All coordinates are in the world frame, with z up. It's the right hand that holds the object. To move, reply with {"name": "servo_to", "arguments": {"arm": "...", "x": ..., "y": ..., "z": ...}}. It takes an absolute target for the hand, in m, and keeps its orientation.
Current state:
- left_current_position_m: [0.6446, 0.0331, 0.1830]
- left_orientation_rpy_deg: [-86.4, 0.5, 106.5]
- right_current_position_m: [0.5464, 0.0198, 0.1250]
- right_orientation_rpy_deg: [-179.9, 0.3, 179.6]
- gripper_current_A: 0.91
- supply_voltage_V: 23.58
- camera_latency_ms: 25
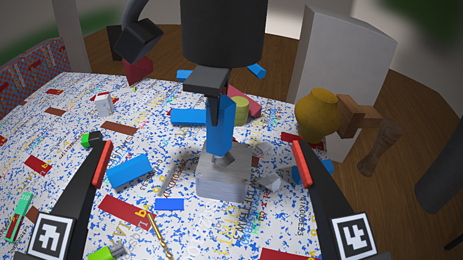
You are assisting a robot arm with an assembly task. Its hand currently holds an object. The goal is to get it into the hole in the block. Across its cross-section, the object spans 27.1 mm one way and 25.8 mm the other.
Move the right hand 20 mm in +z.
{"name": "servo_to", "arguments": {"arm": "right", "x": 0.5464, "y": 0.0198, "z": 0.1450}}
